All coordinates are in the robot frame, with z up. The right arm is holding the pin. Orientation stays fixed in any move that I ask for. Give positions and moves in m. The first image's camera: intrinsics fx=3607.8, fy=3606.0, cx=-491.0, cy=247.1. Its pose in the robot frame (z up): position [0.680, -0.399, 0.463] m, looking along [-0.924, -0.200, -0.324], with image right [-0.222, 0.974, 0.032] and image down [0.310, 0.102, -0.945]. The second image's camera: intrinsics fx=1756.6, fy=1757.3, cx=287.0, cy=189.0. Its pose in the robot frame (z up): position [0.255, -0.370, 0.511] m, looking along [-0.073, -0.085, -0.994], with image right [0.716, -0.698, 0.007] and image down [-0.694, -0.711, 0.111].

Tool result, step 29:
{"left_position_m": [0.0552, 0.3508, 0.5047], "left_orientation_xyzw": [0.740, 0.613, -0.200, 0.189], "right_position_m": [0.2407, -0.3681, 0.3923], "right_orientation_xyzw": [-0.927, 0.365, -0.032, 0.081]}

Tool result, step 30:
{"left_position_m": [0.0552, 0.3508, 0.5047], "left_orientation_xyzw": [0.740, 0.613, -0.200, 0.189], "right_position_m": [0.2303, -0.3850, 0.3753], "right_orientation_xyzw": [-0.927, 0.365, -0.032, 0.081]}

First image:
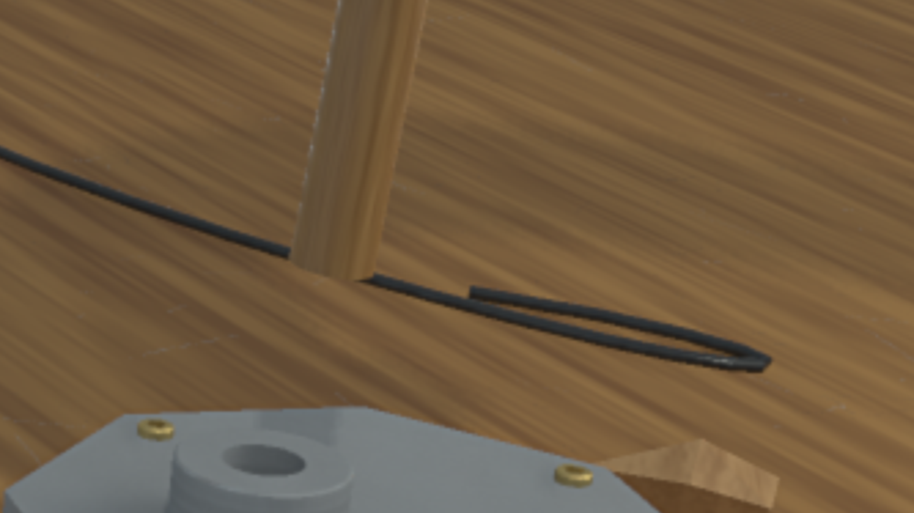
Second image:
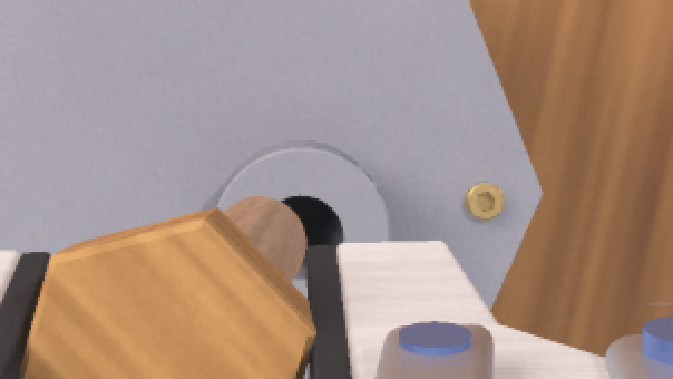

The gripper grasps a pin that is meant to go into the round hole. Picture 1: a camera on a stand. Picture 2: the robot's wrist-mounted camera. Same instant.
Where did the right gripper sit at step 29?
[0.2407, -0.3681, 0.3923]

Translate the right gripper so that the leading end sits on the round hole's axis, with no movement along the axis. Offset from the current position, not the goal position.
[0.0015, -0.0058, 0.0000]

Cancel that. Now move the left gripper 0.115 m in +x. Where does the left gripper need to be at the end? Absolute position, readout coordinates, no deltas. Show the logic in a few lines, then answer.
Now at [0.0552, 0.3508, 0.5047]
Move by [0.1150, 0.0000, 0.0000]
x: 0.0552 + 0.1150 = 0.1702
y: 0.3508 + 0.0000 = 0.3508
z: 0.5047 + 0.0000 = 0.5047
=> [0.1702, 0.3508, 0.5047]
